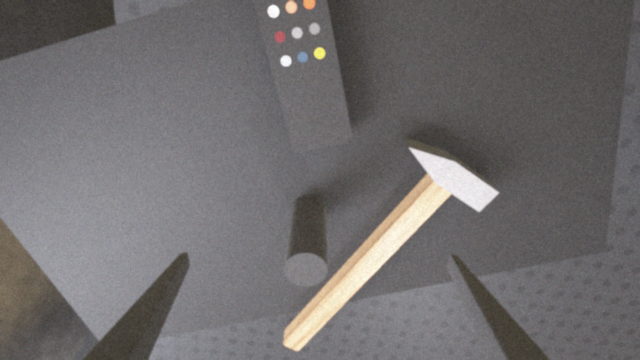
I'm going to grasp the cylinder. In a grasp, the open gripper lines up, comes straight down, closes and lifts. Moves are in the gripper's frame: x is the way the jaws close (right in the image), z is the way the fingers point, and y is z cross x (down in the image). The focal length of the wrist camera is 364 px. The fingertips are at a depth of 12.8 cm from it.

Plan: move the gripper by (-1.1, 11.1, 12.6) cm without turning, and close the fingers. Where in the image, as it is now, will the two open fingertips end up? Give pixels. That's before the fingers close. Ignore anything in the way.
(247, 265) and (361, 266)

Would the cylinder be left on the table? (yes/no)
yes

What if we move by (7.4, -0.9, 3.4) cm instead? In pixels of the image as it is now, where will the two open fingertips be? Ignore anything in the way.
(387, 190) and (602, 192)

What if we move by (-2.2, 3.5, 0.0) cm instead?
(147, 328) and (377, 330)

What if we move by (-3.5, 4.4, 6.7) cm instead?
(177, 242) and (336, 244)

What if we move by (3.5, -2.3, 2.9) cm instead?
(291, 164) and (523, 166)

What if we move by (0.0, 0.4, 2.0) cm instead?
(206, 233) and (430, 235)
